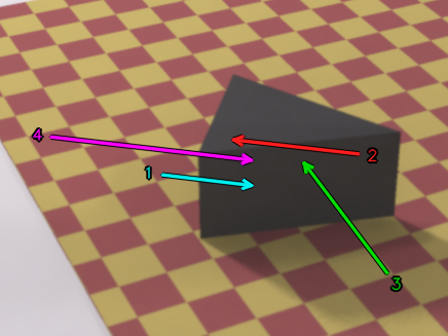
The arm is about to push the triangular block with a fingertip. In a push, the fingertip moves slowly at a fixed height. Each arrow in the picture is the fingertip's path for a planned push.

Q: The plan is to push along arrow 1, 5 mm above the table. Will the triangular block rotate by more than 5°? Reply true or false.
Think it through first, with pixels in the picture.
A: The push goes from [162, 174] to [251, 185].
In the picture, it goes mostly right.
The center of mass is at [276, 160]. Projected to the push's height, it's at [275, 188].
The push's line passes through the center of mass.
Pushing right, through the center of mass, slides it with almost no turn.
Answer: false
